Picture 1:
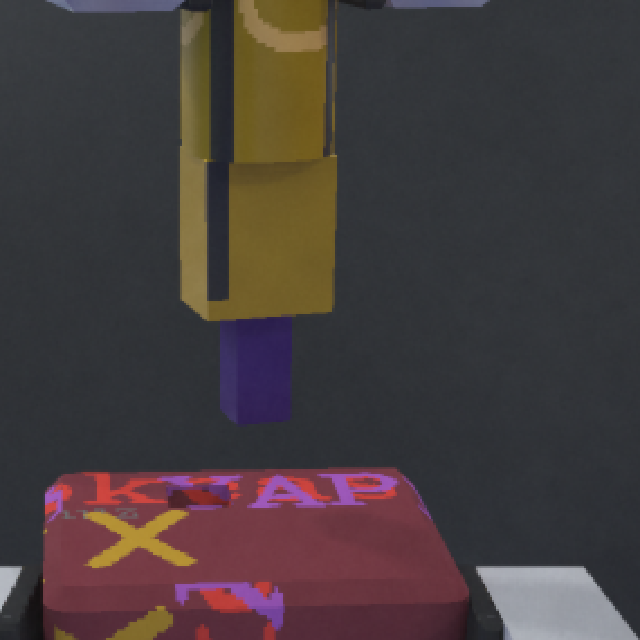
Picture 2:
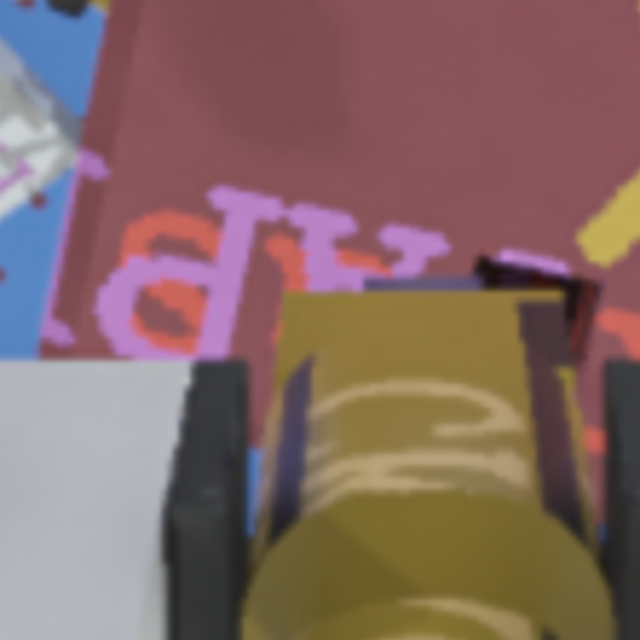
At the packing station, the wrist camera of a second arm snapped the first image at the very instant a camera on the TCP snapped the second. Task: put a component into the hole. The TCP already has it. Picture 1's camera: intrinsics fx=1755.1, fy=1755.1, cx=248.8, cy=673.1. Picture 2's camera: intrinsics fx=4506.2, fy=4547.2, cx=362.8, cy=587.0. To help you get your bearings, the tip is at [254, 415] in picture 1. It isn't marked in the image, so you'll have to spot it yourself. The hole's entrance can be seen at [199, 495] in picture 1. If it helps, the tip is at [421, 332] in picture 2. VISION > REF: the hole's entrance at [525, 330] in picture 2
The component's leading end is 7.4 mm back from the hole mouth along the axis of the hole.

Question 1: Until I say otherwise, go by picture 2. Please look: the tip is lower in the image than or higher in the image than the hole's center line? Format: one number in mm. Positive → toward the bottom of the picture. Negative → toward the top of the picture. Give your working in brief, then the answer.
Tip at [421, 332], hole at [525, 330]
Gap along the axis ≈ 7.4 mm
Pushed straight in, it lands at [421, 291]
Its miss has a component of 38.7 px toward the top of the picture
Scale that way ≈ 23.22 px/mm
Offset = 38.7 / 23.22 = 1.7 mm
Answer: -1.7
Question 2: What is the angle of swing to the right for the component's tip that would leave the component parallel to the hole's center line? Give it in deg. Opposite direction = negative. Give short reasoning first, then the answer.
Tip at [421, 332]
30 mm back along its center line: [425, 538]
If it were straight, that would be at [420, 536]
The difference has a component of 4.7 px to the right
At about 29.07 px/mm, that's 4.7 / 29.07 = 0.2 mm
Its rear end leans asin(0.2 / 30) = 0° that way
Answer: 0
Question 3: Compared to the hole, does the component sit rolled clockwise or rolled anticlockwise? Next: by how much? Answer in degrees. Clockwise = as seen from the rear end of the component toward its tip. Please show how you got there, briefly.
Across its tip, its midline runs from [363, 332] to [480, 332]
Matched to the hole, that would run from [364, 320] to [478, 345]
So it's rolled about 13° anticlockwise
Answer: Anticlockwise, 13°
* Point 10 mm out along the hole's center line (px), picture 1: [199, 384]
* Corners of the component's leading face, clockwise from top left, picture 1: [219, 410], [272, 405], [290, 421], [236, 426]
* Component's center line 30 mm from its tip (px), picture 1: [258, 45]
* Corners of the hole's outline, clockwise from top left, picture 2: [477, 255], [603, 282], [573, 406], [449, 378]
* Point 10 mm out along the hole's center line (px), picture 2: [531, 388]
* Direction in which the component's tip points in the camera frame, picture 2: [0.01, -0.29, 0.96]
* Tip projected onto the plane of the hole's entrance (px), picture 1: [253, 497]
